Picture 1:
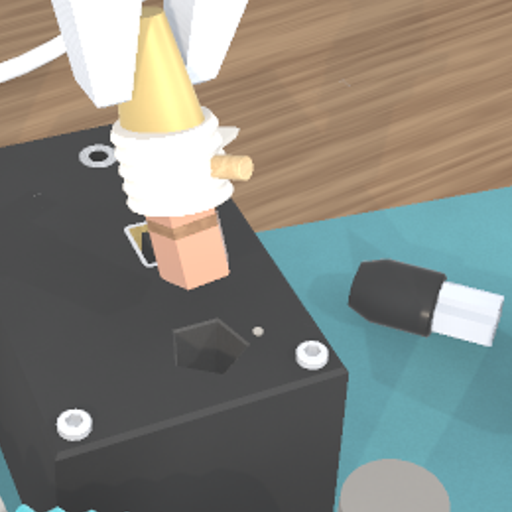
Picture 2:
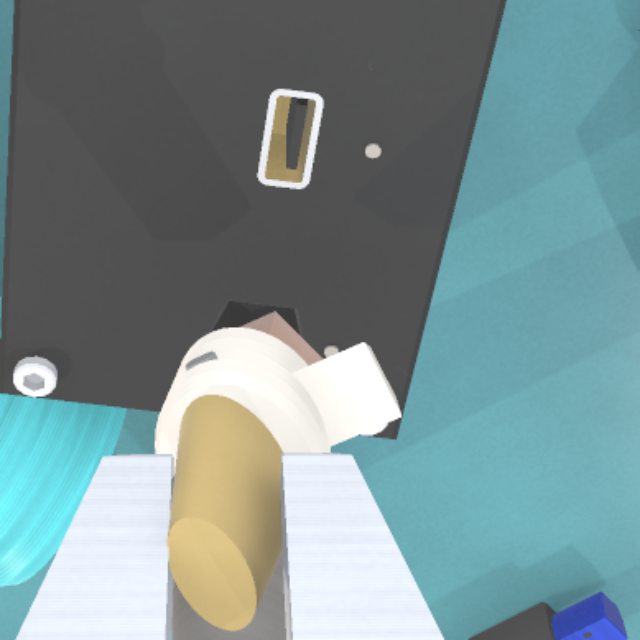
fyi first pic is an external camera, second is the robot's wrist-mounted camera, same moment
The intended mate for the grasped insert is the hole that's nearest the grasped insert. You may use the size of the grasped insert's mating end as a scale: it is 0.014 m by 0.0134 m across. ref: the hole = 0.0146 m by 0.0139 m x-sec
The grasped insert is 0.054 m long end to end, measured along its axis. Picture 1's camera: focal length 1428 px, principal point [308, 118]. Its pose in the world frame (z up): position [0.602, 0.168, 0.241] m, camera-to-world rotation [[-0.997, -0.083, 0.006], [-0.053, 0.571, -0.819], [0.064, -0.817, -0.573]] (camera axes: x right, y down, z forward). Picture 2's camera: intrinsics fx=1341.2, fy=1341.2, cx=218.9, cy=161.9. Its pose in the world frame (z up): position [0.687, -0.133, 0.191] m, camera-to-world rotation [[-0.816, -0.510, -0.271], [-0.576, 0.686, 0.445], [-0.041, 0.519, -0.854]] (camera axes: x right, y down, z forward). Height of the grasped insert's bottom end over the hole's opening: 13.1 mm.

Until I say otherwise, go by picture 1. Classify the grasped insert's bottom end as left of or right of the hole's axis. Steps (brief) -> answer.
Tip at [198, 271], hole at [208, 346]
Gap along the axis ≈ 13.1 mm
Pushed straight in, it lands at [197, 321]
Its miss has a component of 11.6 px left
Scale that way ≈ 5.07 px/mm
Offset = 11.6 / 5.07 = 2.3 mm
So: Left
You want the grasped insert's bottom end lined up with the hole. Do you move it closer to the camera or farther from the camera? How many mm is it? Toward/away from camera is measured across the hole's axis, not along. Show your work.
Picture 1: tip at [198, 271], hole at [208, 346]
Picture 2: tip at [266, 362], hole at [256, 341]
Let g be the gap along the axis, d the offset away from picture 1's camera, and s the offset to the right in picture 1
s ≈ -2.3 mm
In picture 1 it looks 14.3 mm out along the axis: 0.72 g + 0.7 d = 14.3
In picture 2 it looks 2.6 mm out along the axis: 0.63 g - 0.68 d + 0.38 s = 2.6
Solving: g = 13.1 mm, d = 7.0 mm
So: 7.0 mm closer
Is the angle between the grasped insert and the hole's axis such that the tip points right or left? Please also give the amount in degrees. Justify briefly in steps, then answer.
Tip at [198, 271]
30 mm back along its center line: [164, 131]
If it were straight, that would be at [201, 147]
The difference has a component of 38.6 px left
At about 5.44 px/mm, that's 38.6 / 5.44 = 7.1 mm
Its back end leans asin(7.1 / 30) = 14° that way, so its tip points right
So: 14° right
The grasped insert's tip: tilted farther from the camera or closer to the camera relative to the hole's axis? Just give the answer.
Closer
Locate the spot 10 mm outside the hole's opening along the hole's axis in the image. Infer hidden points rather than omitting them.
[209, 308]
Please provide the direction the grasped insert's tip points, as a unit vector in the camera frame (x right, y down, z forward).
[0.19, 0.91, 0.37]
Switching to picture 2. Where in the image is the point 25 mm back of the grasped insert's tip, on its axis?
[245, 443]
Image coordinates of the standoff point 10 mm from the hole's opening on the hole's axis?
[254, 389]
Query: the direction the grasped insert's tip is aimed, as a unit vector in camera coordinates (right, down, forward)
[0.13, -0.21, 0.97]
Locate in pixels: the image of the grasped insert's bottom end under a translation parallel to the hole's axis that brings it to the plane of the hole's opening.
[267, 301]
